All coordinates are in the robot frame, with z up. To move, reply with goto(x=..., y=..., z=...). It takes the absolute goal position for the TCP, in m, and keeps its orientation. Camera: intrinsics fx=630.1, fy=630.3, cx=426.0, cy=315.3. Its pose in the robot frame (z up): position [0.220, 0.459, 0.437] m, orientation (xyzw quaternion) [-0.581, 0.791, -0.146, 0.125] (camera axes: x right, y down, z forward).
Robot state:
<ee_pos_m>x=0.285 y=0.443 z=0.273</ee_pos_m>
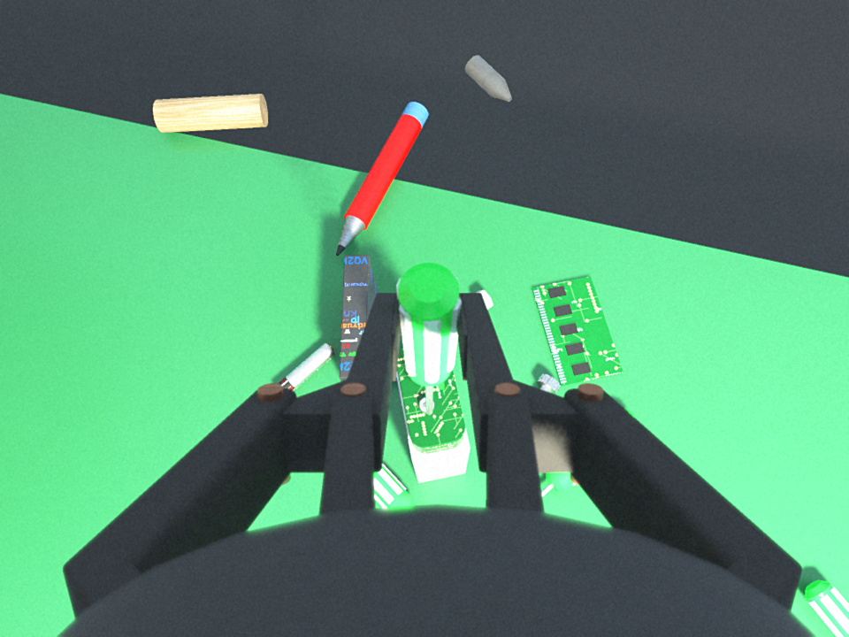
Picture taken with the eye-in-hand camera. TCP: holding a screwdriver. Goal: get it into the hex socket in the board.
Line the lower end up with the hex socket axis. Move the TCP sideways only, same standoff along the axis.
goto(x=0.293, y=0.442, z=0.273)
